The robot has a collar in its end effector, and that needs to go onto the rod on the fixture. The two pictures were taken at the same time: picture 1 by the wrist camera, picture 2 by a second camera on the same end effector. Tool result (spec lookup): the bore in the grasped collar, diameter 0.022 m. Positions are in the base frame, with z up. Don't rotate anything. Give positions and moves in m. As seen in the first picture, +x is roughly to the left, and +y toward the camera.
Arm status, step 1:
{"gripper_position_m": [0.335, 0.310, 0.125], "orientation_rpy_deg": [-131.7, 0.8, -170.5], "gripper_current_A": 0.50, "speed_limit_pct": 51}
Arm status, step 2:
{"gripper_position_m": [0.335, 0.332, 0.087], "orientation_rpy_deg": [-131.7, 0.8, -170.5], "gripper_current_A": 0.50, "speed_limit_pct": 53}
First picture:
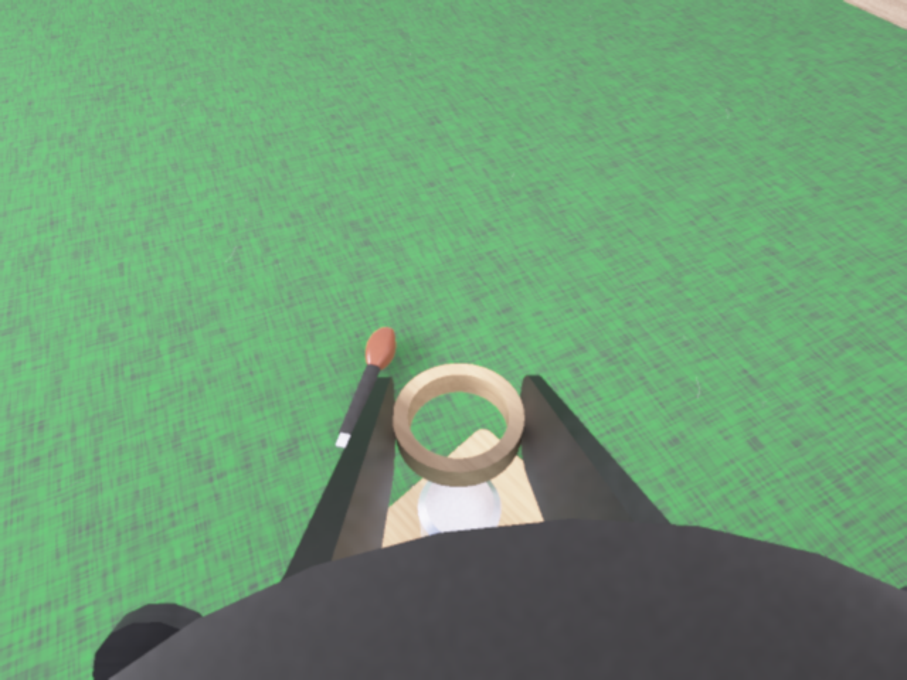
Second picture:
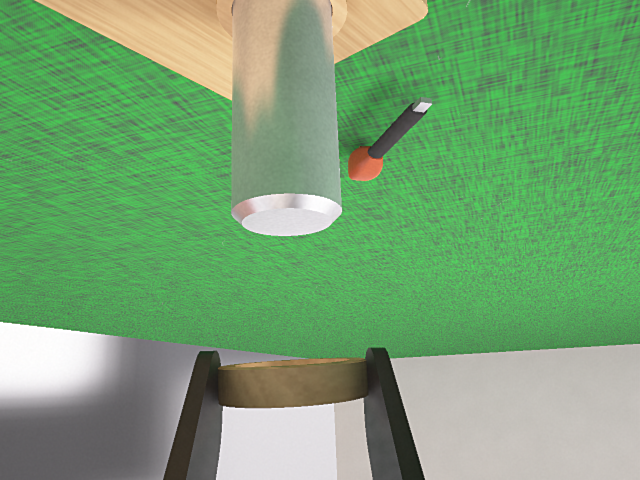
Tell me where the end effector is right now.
[0.335, 0.332, 0.087]
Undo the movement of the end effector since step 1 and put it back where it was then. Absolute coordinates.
[0.335, 0.310, 0.125]
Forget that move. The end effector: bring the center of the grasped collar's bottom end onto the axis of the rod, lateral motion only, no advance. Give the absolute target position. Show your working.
Now at [0.335, 0.332, 0.087]
Move by [-0.001, 0.006, 0.000]
x: 0.335 - 0.001 = 0.334
y: 0.332 + 0.006 = 0.338
z: 0.087 + 0.000 = 0.087
So: [0.334, 0.338, 0.087]
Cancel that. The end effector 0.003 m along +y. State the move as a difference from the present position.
[0.000, 0.003, 0.000]
